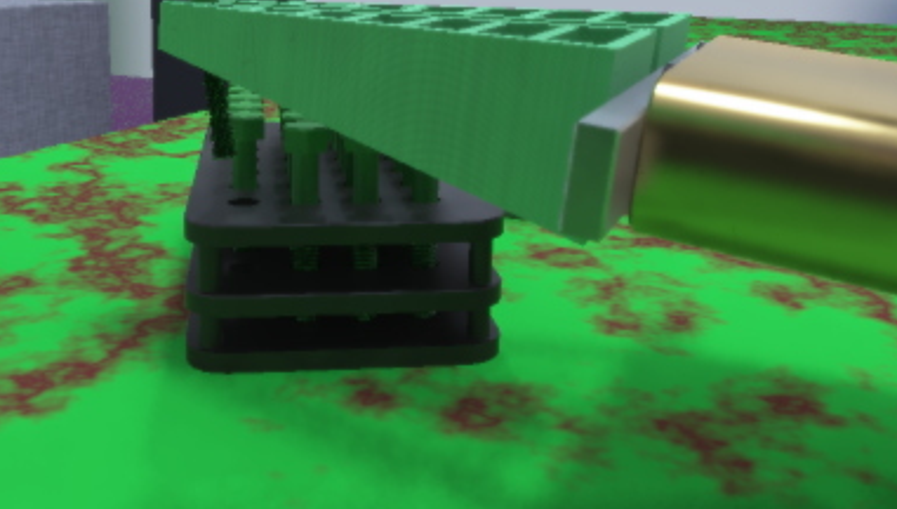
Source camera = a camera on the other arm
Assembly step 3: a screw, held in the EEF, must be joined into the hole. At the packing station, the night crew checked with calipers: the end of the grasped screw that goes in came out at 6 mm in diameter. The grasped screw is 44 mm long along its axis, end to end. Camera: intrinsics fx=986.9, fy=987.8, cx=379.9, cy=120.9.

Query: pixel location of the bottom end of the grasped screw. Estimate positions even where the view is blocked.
[224, 157]

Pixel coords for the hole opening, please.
[243, 202]

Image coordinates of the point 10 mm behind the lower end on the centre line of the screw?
[218, 112]

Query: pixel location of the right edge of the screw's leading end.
[238, 156]

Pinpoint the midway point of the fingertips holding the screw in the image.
[179, 22]

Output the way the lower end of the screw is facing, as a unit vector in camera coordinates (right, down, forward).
[0.12, 0.99, 0.06]

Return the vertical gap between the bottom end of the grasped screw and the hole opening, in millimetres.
9.3

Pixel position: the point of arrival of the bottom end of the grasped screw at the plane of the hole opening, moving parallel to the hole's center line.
[225, 199]

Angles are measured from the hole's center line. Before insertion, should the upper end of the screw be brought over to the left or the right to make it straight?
right

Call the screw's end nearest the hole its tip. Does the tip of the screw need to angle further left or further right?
Further left

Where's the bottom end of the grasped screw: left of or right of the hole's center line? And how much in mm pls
4.0 mm left

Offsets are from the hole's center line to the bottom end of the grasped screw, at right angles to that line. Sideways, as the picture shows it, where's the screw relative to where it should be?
Too far left
